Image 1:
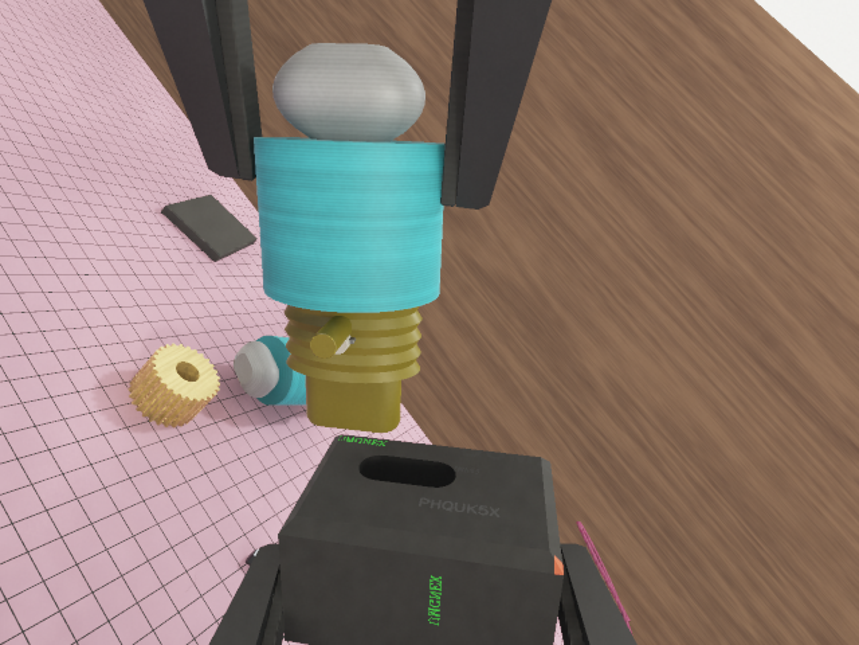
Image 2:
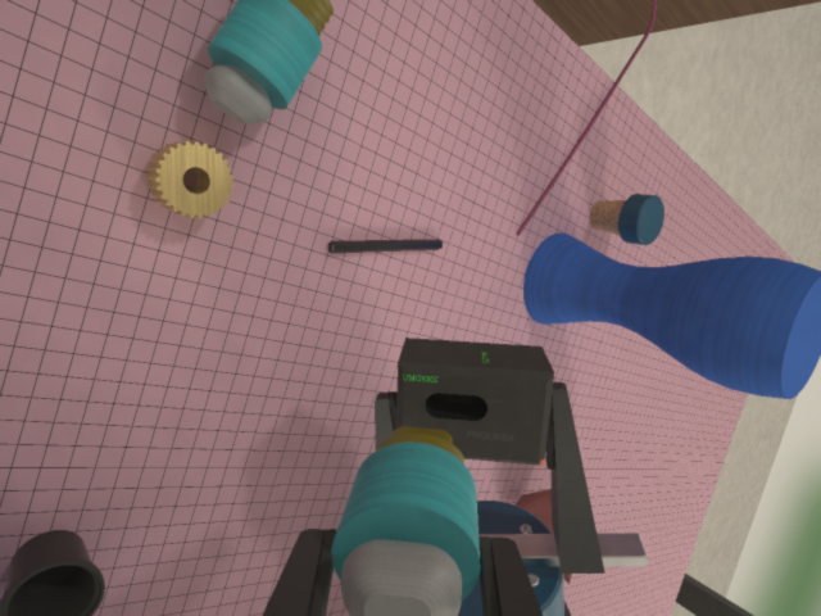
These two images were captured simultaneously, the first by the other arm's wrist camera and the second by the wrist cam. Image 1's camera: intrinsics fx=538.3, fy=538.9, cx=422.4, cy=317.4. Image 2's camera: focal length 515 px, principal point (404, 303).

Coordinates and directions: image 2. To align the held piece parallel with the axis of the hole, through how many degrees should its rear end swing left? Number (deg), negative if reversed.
0
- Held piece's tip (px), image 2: (422, 437)
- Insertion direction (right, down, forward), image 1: [-0.03, 0.95, 0.33]
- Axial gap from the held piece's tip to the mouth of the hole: 13 mm
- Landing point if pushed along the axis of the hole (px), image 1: (354, 478)
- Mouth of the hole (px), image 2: (456, 407)
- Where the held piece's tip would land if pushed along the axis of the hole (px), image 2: (424, 418)
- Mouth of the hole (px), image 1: (407, 470)
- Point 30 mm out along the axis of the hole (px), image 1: (411, 329)
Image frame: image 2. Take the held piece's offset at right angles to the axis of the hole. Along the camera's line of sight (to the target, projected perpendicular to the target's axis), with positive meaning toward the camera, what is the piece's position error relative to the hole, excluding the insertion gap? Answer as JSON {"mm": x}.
{"mm": -5}
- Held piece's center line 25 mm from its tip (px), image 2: (414, 488)
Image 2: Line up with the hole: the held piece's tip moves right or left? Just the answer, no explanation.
Right
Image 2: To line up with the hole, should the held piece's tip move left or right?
Right
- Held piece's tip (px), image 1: (353, 420)
